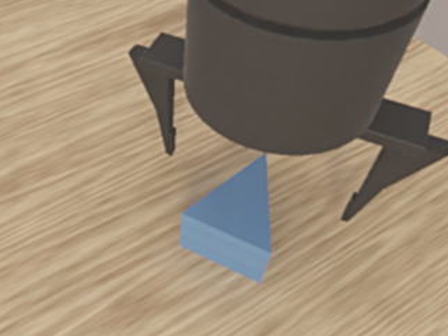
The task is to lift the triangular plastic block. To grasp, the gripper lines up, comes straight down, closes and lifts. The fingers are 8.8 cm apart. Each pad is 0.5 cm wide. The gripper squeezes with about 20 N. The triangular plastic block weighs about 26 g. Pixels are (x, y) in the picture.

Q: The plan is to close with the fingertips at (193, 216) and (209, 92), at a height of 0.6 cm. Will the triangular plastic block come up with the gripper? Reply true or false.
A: false
